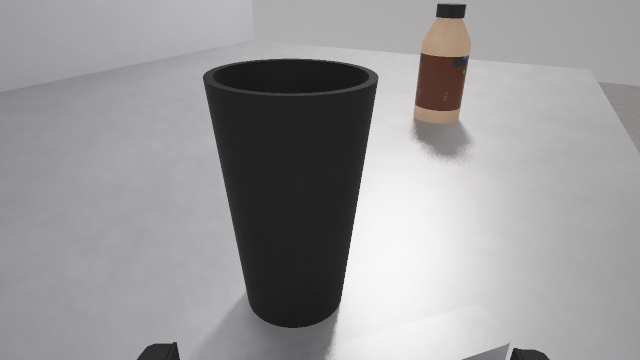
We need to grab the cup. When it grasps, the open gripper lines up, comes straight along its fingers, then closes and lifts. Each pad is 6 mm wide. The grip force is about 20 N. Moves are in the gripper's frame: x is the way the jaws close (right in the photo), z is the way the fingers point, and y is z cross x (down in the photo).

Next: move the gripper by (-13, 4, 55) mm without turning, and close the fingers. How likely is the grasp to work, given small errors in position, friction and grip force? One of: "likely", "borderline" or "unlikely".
unlikely
